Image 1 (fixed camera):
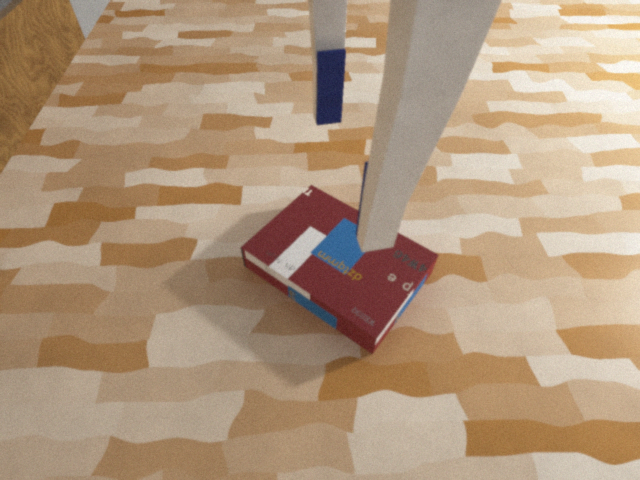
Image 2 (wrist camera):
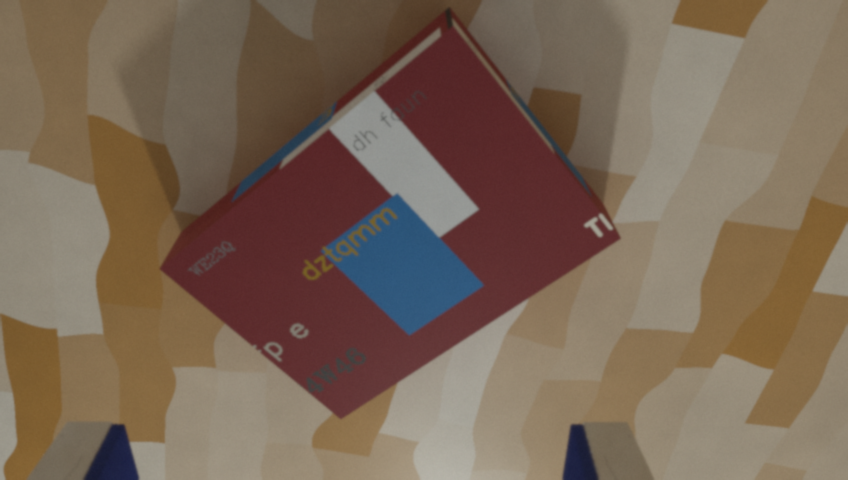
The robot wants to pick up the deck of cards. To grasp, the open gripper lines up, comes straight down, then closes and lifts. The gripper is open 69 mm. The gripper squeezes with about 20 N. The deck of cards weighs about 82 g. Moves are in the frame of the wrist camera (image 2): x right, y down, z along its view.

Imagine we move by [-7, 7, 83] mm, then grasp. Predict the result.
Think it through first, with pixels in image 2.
Open fingertips: [231, 385] and [479, 385]
Their height above the table: 11 mm
Way in: clear.
The fingers overlap it by 7 mm from their tips.
They only catch its edge, so the first finger pushes it aside.
Answer: A finger catches its edge, and pushes it aside.
